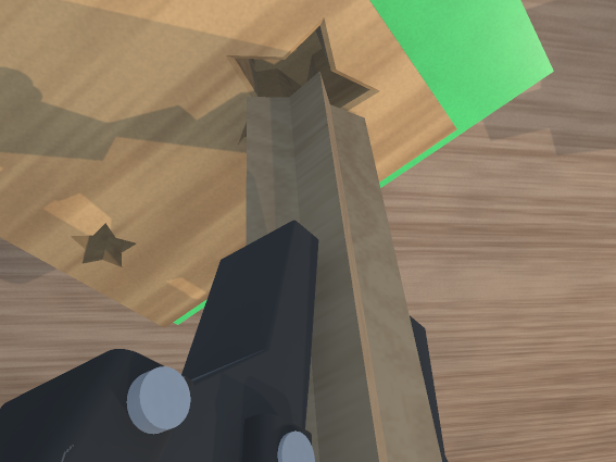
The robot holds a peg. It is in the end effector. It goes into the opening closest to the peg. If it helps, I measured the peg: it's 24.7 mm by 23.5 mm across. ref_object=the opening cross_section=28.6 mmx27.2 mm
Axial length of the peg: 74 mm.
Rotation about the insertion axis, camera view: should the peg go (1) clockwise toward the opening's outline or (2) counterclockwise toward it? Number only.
1

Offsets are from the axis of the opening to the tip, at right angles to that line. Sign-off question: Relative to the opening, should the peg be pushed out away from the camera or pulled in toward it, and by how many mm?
In toward the camera, 5 mm

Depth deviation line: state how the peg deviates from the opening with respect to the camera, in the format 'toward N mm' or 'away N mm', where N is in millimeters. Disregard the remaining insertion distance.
away 5 mm

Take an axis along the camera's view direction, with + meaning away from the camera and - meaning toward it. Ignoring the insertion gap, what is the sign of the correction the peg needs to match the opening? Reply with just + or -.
-

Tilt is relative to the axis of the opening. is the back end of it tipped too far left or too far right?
left

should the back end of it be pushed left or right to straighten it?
right

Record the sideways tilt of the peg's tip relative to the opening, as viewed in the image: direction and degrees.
Right, 5°

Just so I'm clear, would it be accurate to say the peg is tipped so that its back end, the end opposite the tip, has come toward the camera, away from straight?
No

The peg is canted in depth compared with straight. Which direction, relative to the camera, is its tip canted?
Toward the camera

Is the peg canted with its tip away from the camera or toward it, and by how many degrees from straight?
Tip toward the camera, 9°
